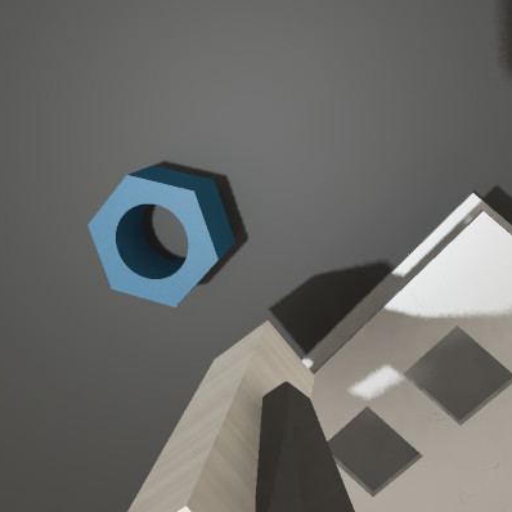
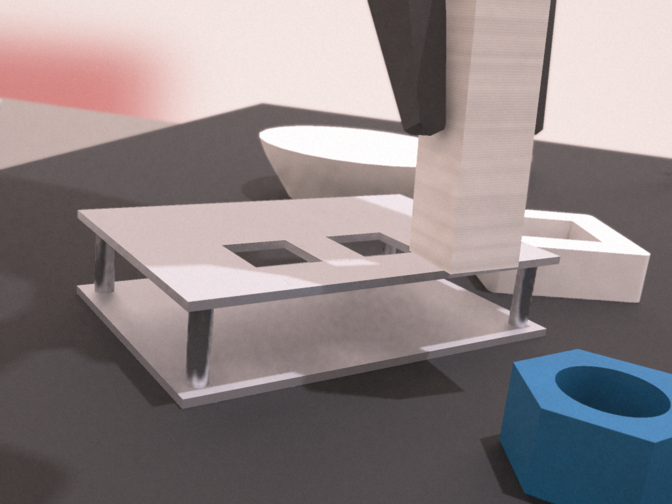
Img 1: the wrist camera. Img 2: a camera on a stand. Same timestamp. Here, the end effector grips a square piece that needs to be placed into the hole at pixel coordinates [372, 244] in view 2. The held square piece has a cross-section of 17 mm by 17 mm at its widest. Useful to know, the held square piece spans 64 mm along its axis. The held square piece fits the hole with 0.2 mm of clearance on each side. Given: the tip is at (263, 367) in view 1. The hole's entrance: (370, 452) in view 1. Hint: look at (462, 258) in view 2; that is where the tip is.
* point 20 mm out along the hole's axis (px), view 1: (365, 508)
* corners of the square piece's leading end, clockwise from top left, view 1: (214, 359), (267, 320), (314, 376), (259, 414)
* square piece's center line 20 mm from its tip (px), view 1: (247, 412)
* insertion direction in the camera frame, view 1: [0.27, -0.20, 0.94]
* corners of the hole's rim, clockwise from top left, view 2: (325, 236), (379, 232), (421, 251), (365, 257)
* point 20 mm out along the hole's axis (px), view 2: (382, 166)
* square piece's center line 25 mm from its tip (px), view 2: (474, 144)
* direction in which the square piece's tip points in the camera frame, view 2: [-0.05, 0.95, 0.29]
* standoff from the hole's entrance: 6.8 mm
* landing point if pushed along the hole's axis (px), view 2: (457, 288)
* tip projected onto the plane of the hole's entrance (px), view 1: (269, 354)
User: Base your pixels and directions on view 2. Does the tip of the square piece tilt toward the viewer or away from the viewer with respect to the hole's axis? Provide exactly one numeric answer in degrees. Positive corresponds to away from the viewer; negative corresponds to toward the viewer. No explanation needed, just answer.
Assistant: 1
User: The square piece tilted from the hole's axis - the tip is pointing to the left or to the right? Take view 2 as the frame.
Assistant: right
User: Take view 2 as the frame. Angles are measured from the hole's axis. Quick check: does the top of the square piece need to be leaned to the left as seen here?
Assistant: No.
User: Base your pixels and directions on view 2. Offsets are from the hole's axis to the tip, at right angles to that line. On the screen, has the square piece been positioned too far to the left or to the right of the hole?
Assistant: It has been positioned too far to the right.
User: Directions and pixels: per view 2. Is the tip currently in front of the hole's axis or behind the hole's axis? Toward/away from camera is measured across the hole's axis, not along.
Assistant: in front
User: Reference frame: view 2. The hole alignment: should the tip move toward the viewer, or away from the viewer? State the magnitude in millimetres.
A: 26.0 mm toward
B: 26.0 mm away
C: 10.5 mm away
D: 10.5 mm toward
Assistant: B
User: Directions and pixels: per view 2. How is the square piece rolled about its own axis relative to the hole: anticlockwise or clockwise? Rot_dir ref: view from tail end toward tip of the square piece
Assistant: clockwise
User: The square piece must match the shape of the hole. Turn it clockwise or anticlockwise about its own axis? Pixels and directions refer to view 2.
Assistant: anticlockwise
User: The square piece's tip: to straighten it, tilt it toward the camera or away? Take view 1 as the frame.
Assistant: Toward, by 2°.
